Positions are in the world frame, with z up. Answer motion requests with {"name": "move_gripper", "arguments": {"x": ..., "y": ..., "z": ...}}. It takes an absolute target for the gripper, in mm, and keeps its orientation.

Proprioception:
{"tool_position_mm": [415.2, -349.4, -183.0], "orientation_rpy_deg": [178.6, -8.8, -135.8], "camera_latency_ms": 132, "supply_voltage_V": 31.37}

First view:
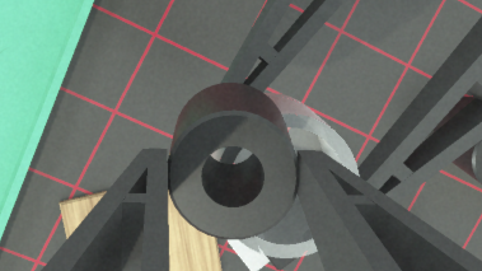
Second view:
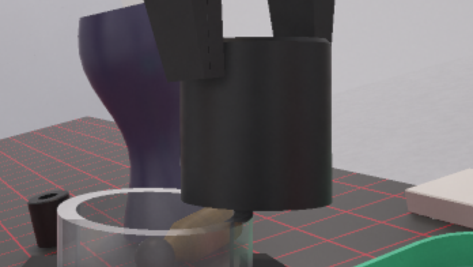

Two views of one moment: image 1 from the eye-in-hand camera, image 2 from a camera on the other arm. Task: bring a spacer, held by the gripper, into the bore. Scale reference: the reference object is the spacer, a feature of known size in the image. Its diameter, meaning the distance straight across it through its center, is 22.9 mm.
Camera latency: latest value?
132 ms
